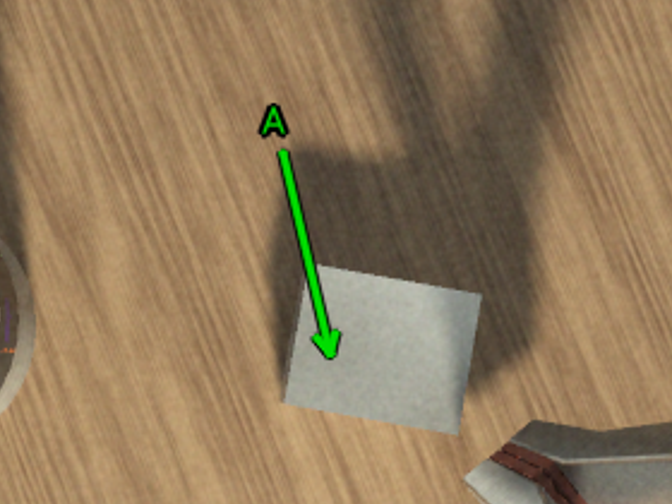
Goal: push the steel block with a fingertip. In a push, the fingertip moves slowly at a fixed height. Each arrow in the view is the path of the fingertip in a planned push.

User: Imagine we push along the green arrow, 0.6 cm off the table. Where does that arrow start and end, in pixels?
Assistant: From (283, 152) to (330, 354)

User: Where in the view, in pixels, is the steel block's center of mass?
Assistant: (374, 351)

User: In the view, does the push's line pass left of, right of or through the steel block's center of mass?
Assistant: Left of it

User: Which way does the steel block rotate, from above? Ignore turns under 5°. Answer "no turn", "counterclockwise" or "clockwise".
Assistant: counterclockwise
